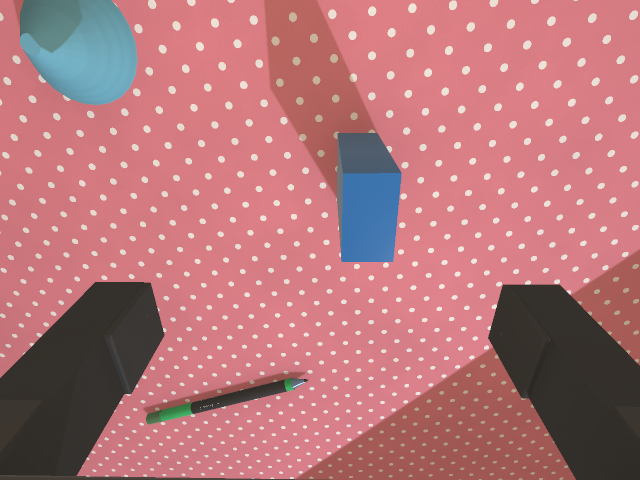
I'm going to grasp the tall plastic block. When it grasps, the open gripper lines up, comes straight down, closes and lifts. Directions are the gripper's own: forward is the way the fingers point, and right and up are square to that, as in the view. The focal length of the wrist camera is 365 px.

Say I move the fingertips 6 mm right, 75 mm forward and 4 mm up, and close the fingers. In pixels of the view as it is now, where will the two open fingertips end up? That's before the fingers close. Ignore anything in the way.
(235, 200) and (442, 201)

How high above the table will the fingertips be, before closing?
38 mm

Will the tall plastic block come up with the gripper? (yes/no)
yes

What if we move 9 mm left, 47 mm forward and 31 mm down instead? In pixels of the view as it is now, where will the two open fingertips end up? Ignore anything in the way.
(195, 299) and (413, 300)

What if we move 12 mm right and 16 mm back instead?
(178, 351) and (570, 355)
